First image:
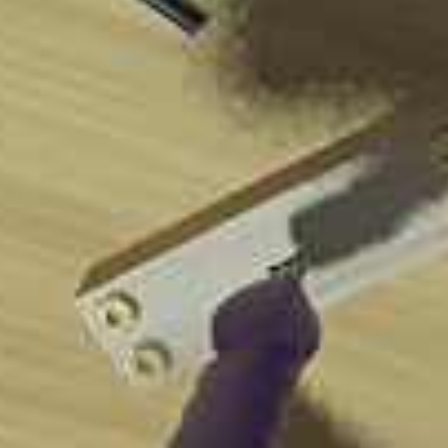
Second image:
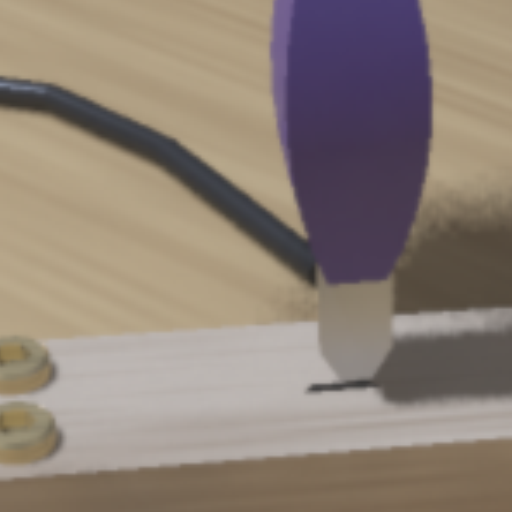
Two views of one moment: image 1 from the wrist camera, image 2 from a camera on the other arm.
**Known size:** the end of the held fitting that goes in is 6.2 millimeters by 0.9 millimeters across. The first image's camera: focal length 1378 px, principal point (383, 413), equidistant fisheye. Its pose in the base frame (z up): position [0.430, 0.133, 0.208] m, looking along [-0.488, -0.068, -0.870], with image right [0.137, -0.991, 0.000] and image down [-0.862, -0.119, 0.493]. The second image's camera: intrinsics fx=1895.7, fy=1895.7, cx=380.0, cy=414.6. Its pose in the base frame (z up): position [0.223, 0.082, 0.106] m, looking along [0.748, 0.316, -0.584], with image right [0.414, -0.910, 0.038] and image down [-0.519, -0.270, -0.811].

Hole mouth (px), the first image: (285, 264)
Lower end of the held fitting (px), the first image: (291, 262)
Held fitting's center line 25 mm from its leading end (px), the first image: (268, 325)
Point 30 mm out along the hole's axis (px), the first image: (270, 352)
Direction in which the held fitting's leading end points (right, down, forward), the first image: [0.07, -0.44, 0.89]
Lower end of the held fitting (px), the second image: (355, 378)
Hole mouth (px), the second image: (341, 386)
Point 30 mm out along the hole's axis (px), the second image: (351, 63)
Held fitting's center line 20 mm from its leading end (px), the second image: (351, 162)
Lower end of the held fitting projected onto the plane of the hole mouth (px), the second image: (355, 385)
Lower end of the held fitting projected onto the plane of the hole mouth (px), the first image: (291, 261)

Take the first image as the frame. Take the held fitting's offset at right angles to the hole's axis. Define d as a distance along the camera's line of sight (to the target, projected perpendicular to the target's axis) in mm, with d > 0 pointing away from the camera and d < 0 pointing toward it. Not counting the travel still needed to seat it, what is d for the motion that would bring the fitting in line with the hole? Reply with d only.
0.7

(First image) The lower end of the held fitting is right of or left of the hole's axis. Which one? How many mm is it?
1.0 mm right

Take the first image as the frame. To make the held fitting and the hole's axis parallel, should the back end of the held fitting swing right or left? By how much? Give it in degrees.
4° right

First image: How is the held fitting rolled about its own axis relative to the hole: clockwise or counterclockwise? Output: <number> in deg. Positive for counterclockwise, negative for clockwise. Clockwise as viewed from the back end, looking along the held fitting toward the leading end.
-1

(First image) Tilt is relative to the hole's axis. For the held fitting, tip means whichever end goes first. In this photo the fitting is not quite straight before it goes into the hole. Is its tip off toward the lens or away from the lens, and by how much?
Away from the lens, 3°

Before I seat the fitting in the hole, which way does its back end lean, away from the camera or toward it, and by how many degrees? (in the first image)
Toward the camera, by 3 degrees.

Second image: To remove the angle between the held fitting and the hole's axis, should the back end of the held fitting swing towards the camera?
Yes

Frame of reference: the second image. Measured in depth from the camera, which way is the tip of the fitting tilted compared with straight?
Toward the camera
